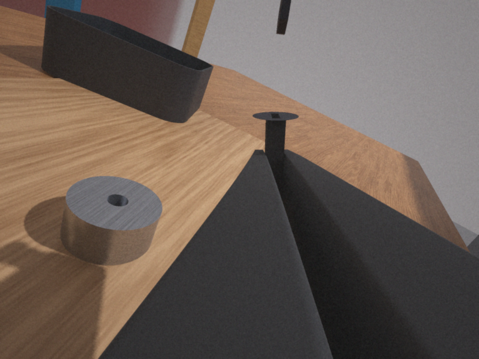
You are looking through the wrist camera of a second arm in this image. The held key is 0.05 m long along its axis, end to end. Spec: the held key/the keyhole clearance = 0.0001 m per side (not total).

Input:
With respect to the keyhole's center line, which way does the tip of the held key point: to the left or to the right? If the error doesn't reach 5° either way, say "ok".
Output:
Left

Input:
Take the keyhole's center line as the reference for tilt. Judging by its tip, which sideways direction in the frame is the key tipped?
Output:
Left
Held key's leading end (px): (280, 34)
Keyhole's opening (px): (275, 115)
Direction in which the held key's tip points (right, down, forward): [-0.11, 0.91, 0.40]
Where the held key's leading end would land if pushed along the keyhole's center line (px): (276, 117)
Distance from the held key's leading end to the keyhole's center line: 2 mm
